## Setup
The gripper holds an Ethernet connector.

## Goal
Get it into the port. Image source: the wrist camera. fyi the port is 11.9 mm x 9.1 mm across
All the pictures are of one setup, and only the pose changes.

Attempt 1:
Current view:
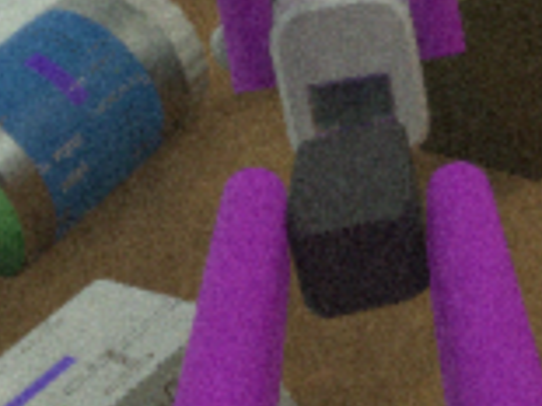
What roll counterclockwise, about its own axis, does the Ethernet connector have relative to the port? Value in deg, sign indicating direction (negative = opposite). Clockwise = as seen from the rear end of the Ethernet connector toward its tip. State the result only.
3
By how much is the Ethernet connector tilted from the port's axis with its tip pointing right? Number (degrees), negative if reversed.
1
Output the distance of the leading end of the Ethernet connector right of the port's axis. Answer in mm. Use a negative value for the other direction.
1.3

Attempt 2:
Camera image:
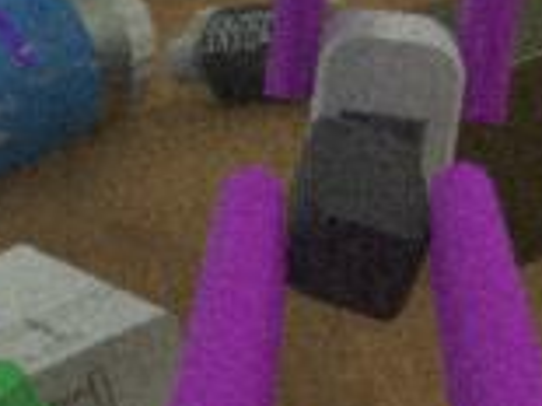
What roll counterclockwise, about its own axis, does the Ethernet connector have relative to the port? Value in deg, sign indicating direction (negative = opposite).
-12
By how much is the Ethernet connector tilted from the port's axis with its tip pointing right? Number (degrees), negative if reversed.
-1
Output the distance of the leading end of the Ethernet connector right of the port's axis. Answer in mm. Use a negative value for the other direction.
-4.4

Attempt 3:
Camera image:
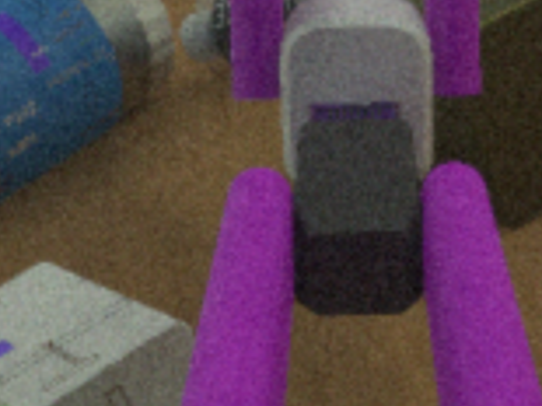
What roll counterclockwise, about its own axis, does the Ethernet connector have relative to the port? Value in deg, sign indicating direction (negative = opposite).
0
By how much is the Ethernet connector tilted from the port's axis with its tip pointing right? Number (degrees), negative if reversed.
0
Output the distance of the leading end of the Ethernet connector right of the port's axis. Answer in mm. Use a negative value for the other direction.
0.0

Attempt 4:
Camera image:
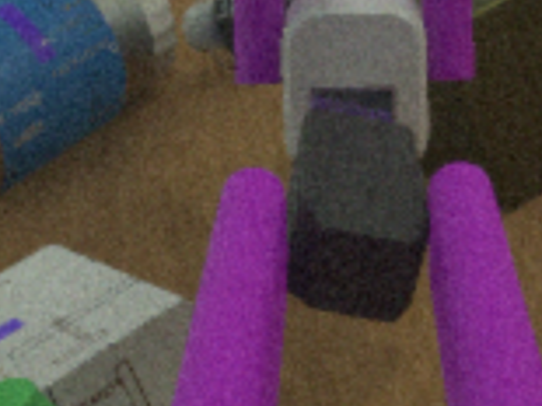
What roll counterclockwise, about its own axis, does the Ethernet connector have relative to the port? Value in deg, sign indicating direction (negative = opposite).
-14
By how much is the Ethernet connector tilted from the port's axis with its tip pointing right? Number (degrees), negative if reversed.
-2
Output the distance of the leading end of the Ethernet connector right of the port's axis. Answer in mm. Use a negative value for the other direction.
-1.0

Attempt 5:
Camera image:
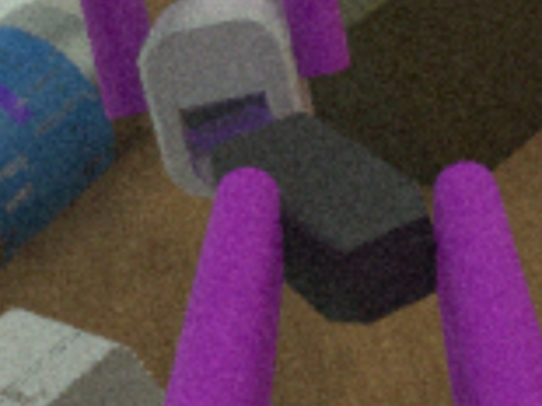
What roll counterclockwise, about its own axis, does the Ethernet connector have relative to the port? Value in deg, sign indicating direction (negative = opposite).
0
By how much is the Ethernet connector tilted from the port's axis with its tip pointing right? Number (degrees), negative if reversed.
-27
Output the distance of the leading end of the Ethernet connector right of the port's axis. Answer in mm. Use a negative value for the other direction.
-0.1

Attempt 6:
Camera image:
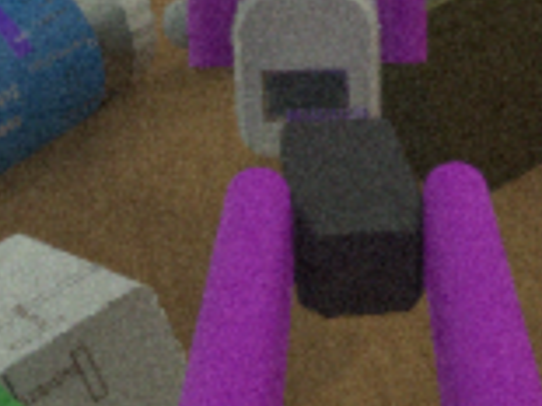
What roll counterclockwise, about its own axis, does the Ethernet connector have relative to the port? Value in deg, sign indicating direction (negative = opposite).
0
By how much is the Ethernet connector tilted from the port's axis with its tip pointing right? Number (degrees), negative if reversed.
-6
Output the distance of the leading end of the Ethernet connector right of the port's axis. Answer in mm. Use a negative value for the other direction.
3.5

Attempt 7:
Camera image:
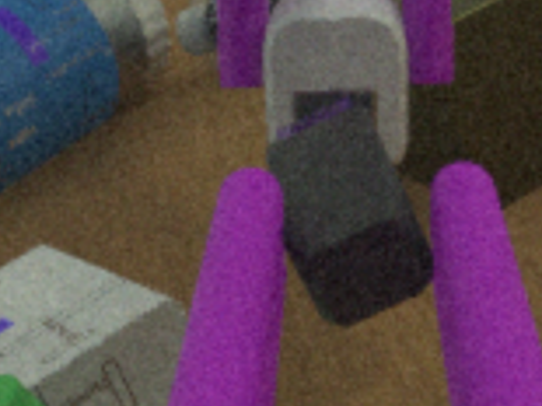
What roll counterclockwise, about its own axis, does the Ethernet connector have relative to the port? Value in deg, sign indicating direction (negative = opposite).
22
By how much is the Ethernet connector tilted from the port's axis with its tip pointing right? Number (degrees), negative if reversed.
-7
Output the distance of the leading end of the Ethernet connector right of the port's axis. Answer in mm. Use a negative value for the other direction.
-1.9

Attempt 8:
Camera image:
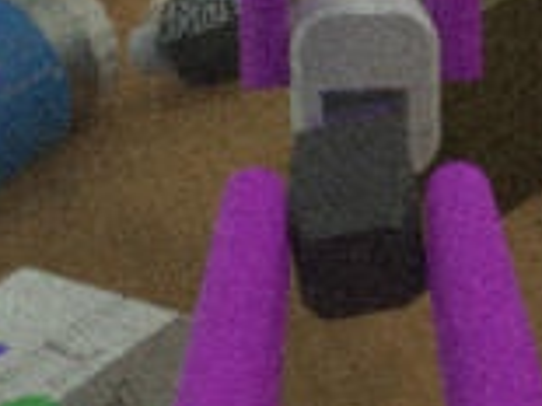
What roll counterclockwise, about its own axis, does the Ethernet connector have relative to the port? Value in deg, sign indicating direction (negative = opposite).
10
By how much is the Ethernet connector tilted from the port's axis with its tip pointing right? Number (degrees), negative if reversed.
4
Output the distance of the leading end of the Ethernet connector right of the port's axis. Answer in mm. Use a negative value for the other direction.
-2.1
